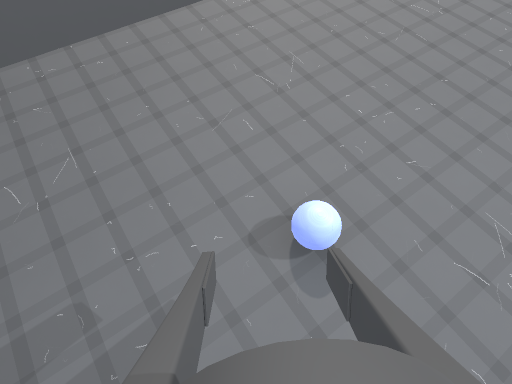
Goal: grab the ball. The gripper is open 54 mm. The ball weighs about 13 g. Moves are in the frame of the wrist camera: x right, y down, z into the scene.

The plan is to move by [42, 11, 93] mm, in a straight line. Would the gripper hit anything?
Yes

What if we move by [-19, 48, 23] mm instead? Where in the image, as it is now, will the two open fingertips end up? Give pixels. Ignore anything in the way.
[187, 341] and [283, 338]

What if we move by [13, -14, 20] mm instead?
[244, 232] and [341, 229]

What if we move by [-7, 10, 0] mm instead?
[201, 286] and [312, 283]

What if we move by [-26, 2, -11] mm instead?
[154, 277] and [274, 273]

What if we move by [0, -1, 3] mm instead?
[216, 262] and [325, 259]

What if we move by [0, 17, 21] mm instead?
[220, 288] and [317, 285]

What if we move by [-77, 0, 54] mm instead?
[111, 246] and [193, 244]
